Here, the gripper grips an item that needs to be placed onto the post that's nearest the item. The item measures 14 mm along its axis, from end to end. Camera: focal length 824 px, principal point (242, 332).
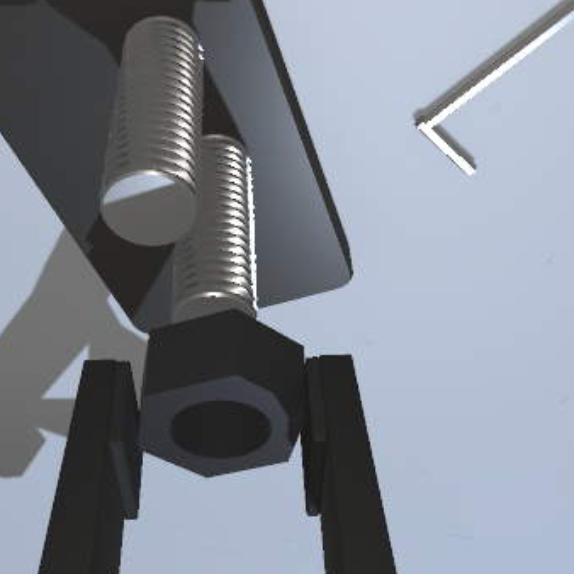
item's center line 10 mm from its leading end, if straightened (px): (220, 411)
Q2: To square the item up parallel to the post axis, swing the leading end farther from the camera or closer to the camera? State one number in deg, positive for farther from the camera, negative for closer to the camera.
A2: 1
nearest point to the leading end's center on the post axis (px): (213, 369)
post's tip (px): (213, 323)
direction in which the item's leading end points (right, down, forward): [-0.02, -0.76, 0.65]
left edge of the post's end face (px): (173, 323)
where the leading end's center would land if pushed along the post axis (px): (220, 318)
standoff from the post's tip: 10.6 mm
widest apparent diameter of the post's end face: 80 px
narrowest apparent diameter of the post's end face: 53 px
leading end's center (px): (220, 364)
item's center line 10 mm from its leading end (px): (220, 412)
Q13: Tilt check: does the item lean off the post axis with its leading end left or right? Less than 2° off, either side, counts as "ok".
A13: ok
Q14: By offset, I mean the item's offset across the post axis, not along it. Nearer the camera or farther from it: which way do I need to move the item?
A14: Farther from it.
